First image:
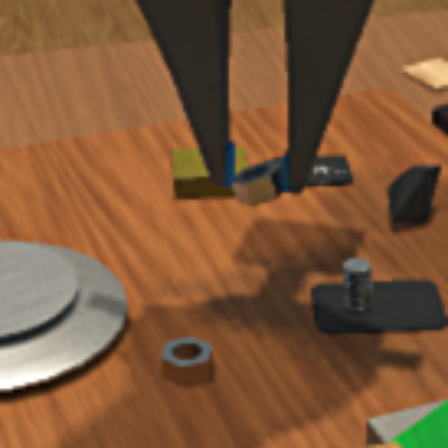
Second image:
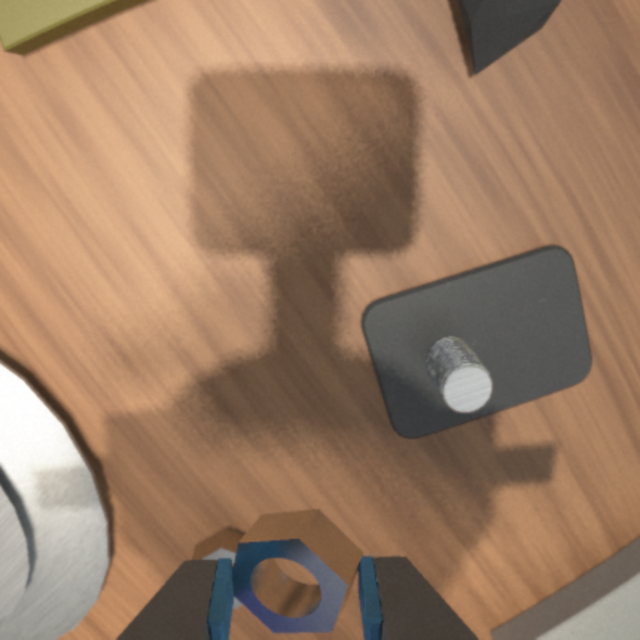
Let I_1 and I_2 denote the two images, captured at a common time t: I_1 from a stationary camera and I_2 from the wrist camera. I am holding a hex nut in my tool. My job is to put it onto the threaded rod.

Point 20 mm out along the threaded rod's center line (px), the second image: (497, 437)

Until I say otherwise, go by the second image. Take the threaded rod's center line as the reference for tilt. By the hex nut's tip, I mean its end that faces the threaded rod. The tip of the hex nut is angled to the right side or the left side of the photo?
It is angled to the right side.

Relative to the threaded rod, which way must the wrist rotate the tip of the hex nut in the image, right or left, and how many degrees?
Left, 18 degrees

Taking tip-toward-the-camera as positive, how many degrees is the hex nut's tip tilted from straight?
-7 degrees
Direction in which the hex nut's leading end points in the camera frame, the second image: [0.33, -0.19, 0.93]
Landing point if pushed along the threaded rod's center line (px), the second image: (304, 458)
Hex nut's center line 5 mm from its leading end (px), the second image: (294, 575)

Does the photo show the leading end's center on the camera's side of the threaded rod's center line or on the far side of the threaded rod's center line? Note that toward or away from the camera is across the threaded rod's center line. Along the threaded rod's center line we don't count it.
Far side

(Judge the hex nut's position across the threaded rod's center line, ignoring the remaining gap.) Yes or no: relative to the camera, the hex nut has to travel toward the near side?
Yes
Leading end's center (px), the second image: (305, 556)
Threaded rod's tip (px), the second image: (468, 389)
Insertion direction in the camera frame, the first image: [-0.02, 0.84, 0.55]
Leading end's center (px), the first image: (264, 194)
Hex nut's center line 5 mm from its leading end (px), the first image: (259, 181)
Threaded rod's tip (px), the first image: (357, 264)
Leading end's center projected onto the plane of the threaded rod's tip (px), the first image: (264, 273)
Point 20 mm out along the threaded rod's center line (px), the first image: (359, 214)

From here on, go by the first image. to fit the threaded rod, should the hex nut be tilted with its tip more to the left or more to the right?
left
